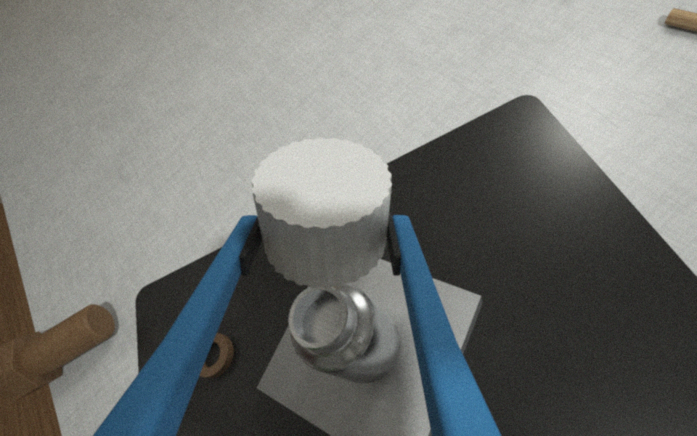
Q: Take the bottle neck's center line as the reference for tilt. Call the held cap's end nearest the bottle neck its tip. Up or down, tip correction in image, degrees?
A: Up 17°
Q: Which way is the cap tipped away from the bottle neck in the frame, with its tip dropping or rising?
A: dropping
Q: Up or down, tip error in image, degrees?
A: Down 17°
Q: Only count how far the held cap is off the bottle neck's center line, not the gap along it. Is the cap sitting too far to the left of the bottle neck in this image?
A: No
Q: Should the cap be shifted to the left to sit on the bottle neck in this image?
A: Yes
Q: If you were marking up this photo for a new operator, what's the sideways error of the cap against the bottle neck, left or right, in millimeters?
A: Right, 35.8 mm
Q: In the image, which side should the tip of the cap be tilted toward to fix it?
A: Right
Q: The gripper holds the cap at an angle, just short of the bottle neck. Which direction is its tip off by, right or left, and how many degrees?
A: Left, 18 degrees
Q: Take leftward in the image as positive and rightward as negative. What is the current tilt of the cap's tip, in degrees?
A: 18°
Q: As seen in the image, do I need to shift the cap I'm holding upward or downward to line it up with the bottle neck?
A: downward
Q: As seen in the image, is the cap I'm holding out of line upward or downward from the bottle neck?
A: upward
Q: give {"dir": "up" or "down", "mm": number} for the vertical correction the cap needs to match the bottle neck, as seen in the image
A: {"dir": "down", "mm": 2.5}
